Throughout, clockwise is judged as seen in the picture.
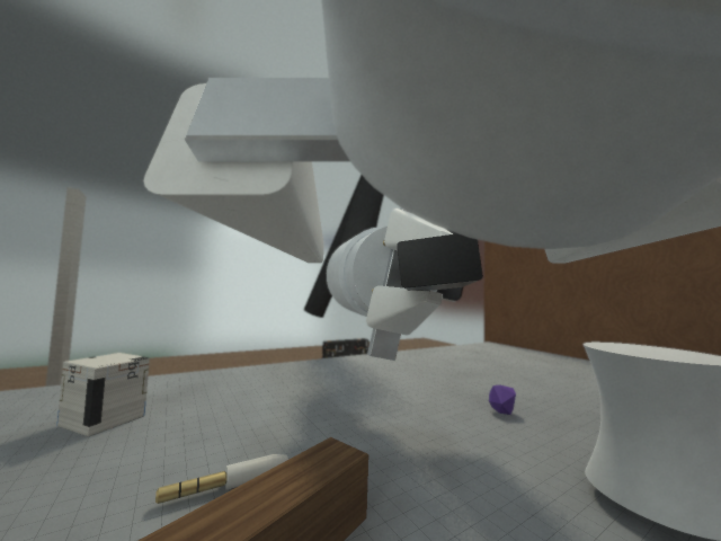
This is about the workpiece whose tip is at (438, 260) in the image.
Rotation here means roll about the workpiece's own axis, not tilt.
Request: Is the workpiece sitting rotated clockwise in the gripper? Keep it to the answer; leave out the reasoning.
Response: no
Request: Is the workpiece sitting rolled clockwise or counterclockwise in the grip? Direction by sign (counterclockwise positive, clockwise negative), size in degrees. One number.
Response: 18.4
